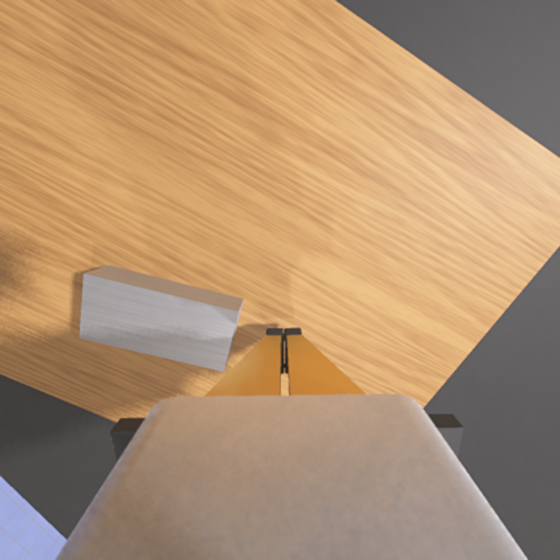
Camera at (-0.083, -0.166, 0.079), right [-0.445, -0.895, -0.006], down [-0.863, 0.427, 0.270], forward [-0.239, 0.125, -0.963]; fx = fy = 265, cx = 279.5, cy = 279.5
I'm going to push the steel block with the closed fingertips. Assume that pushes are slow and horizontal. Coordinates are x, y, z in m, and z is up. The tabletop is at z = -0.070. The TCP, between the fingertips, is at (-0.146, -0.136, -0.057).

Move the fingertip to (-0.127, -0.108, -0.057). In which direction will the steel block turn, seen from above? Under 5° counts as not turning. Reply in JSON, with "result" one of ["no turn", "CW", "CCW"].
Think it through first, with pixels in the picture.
The push goes from (283, 334) to (224, 326).
In the picture, it goes mostly left.
The center of mass is at (165, 317).
The push's line passes through the center of mass.
Pushing left, through the center of mass, slides it with almost no turn.
Answer: {"result": "no turn"}
